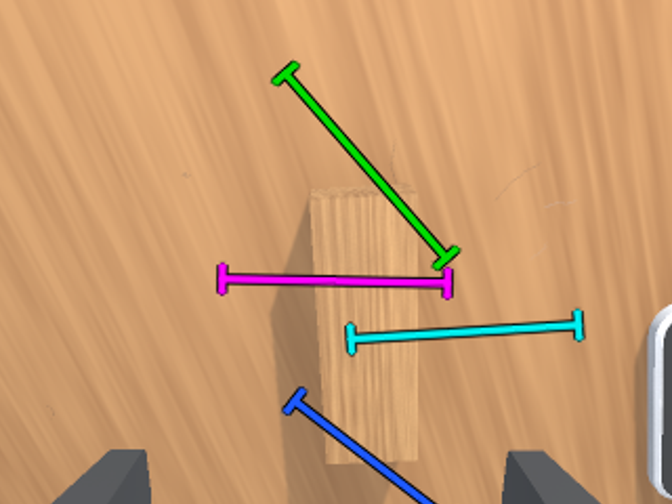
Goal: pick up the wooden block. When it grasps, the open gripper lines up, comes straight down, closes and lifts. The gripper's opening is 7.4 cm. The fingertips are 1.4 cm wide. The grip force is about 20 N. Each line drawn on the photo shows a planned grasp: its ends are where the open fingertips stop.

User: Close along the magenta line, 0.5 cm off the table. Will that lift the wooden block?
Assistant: Yes.
